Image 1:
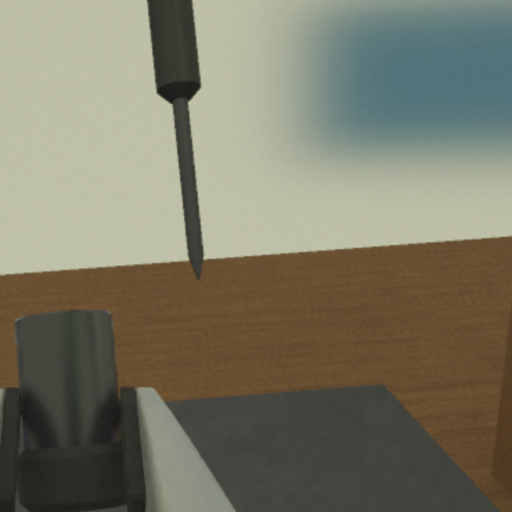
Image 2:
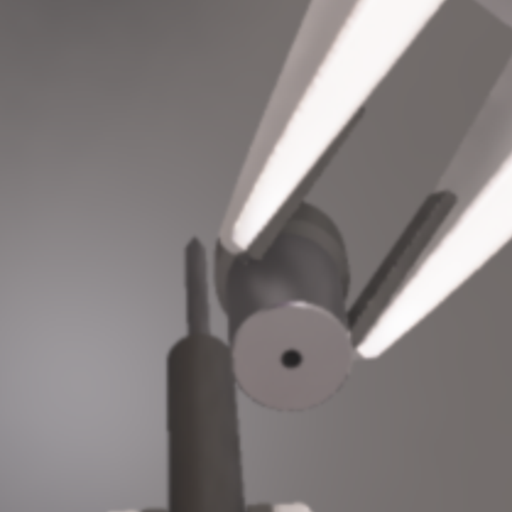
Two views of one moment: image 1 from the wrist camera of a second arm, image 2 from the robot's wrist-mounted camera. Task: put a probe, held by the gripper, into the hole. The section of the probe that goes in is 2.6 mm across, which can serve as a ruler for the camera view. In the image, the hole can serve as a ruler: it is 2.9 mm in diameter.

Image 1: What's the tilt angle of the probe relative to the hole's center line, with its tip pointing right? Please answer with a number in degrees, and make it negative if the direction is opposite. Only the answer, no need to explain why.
1
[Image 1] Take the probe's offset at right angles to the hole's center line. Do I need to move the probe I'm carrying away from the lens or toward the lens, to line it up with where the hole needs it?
I need to move it away from the lens.
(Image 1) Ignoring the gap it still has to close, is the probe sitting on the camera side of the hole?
Yes
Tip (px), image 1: x=198, y=279
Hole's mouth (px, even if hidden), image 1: x=63, y=316
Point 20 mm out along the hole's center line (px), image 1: x=53, y=194
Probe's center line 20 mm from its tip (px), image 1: x=185, y=154
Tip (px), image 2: x=194, y=237
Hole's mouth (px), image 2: x=291, y=359
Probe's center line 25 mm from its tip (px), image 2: x=199, y=338
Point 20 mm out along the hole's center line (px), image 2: x=300, y=439
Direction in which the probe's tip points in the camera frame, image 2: [-0.07, -0.59, 0.81]
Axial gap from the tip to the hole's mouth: 3.5 mm
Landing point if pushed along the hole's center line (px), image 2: x=194, y=225
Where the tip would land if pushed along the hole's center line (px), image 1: x=200, y=301
